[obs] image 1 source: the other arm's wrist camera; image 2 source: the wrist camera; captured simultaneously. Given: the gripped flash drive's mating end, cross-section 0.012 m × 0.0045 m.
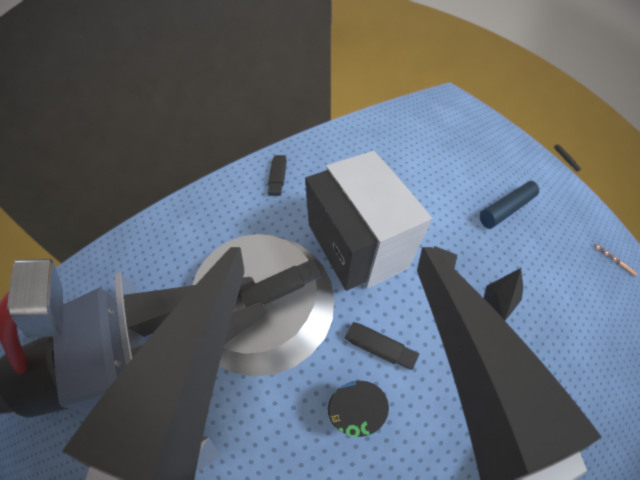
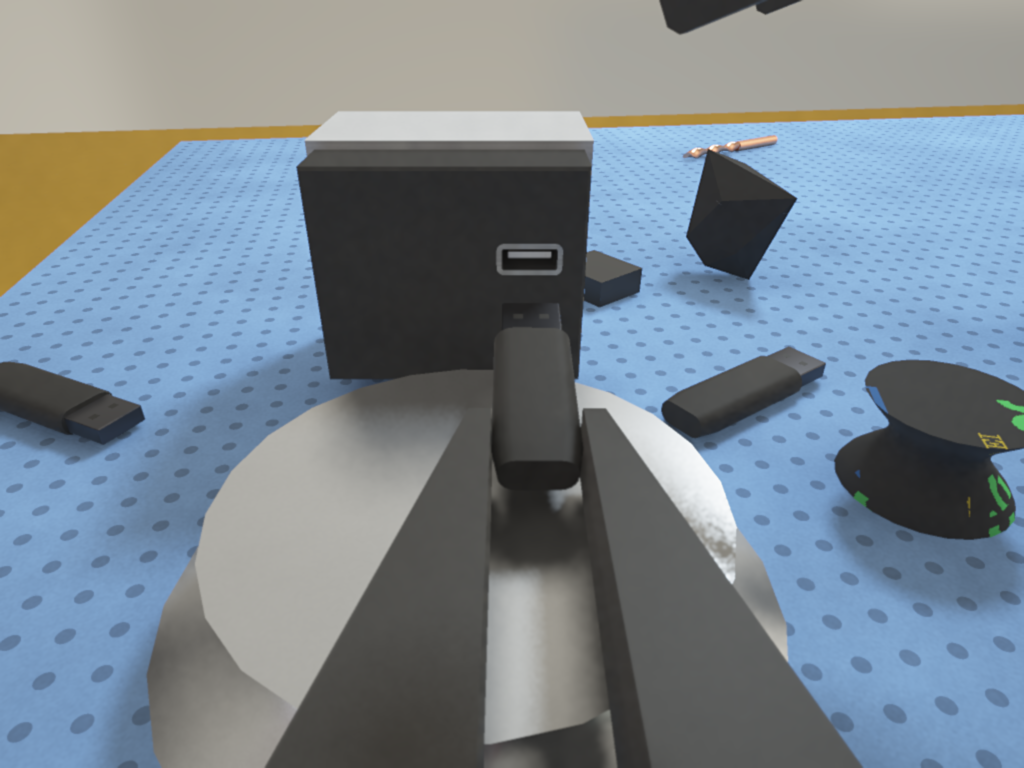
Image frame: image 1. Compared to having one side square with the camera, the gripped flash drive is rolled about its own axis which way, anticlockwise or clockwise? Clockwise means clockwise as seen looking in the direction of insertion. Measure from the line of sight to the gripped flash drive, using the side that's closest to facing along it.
Anticlockwise

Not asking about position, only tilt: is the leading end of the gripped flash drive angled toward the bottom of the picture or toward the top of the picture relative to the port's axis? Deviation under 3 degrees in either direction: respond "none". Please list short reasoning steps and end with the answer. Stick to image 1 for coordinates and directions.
Leading end at (317, 267)
50 mm back along its center line: (244, 301)
If it were straight, that would be at (242, 298)
The difference has a component of 3.0 px toward the bottom of the picture
At about 1.65 px/mm, that's 3.0 / 1.65 = 1.8 mm
Its rear end leans asin(1.8 / 50) = 2° that way, so its leading end points toward the top of the picture
So: none

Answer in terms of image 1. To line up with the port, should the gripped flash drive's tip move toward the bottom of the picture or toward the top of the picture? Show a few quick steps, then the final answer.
Leading end at (317, 267), port at (338, 253)
Gap along the axis ≈ 14.2 mm
Pushed straight in, it lands at (338, 258)
Its miss has a component of 4.3 px toward the bottom of the picture
Scale that way ≈ 1.62 px/mm
Offset = 4.3 / 1.62 = 2.7 mm
So: Up

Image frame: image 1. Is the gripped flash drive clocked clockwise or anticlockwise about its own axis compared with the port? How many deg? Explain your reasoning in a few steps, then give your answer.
Across its leading end, its midline runs from (313, 259) to (321, 275)
Matched to the port, that would run from (313, 259) to (321, 275)
So it's rolled about 0°
So: 0 degrees

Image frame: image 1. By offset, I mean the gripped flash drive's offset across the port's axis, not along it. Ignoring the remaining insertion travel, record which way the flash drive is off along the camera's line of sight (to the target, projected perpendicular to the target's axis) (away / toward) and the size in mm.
Away, 5.7 mm

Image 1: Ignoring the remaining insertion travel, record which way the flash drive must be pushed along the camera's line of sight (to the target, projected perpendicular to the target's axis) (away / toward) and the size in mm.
Toward, 5.7 mm

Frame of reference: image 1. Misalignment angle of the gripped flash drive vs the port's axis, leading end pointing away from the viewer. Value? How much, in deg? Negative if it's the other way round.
-4

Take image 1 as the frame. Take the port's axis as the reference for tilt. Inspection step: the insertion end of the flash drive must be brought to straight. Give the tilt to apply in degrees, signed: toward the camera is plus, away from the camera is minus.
-4°
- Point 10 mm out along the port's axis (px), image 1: (323, 259)
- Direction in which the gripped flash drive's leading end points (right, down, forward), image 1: [0.90, -0.41, 0.14]
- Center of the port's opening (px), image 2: (529, 259)
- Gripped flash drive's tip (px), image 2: (530, 311)
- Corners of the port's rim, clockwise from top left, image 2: (501, 248), (558, 248), (557, 270), (501, 270)
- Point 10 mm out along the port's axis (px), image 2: (530, 276)
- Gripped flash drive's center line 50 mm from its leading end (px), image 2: (538, 475)
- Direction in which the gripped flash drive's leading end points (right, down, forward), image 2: [0.00, -0.60, 0.80]
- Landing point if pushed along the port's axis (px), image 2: (528, 285)
